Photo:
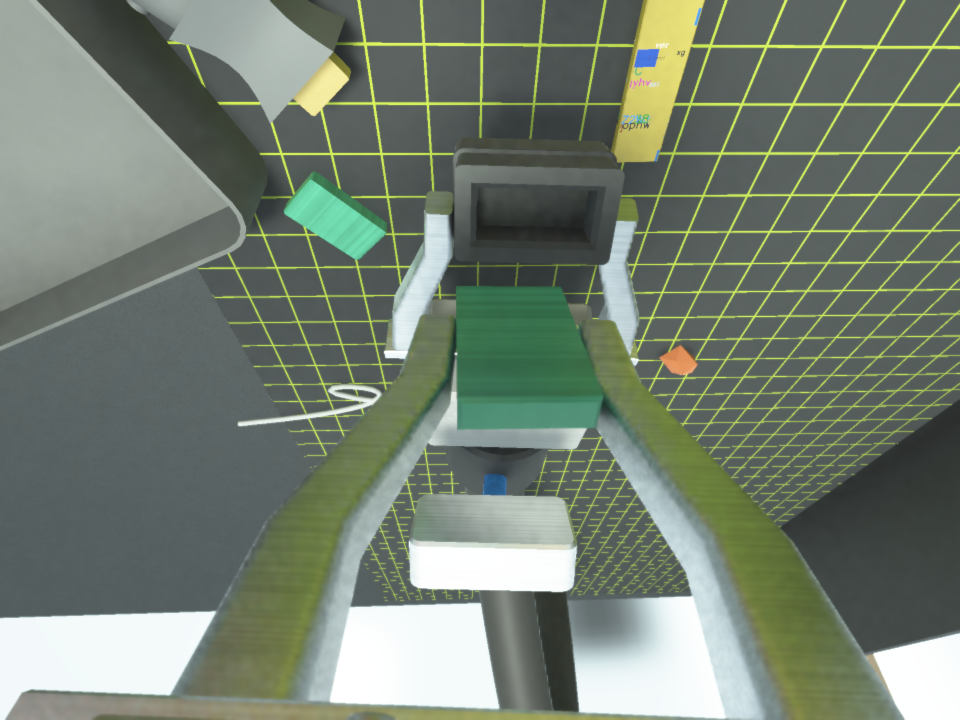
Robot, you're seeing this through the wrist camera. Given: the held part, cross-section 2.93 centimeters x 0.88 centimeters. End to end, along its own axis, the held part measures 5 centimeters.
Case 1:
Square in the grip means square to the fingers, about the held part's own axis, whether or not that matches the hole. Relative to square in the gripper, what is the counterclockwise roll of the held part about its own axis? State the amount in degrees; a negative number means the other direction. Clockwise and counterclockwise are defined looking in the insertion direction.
0

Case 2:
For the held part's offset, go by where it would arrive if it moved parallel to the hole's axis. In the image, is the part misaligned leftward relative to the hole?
Yes

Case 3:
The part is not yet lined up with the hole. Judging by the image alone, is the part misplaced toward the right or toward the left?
Toward the left

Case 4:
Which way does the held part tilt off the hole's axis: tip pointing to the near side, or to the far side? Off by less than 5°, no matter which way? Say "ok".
ok

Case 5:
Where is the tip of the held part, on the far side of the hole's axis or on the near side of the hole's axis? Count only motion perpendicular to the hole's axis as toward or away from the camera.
far side

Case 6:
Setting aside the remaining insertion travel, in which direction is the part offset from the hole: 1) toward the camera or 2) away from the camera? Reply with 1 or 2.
2

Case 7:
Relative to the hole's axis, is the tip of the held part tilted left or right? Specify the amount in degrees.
left, 3°

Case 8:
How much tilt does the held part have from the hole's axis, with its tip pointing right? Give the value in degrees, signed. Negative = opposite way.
-3

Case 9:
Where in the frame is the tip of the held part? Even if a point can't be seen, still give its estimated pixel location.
(507, 298)

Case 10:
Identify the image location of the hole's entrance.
(535, 217)

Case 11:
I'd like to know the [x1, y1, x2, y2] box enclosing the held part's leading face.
[459, 287, 556, 309]

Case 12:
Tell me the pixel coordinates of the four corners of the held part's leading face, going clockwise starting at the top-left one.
(459, 287), (556, 287), (553, 309), (459, 309)

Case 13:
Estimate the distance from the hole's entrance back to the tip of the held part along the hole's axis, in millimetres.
27.3 mm

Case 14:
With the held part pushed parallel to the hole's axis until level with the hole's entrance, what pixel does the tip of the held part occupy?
(504, 260)
